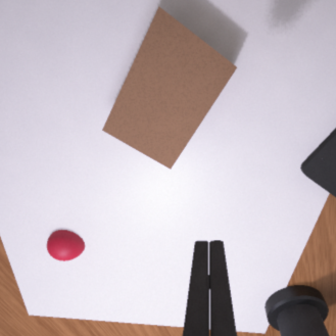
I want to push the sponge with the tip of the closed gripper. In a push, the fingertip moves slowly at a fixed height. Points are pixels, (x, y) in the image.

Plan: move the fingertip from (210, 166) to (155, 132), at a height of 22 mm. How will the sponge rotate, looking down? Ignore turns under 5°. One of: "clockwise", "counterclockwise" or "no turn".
clockwise
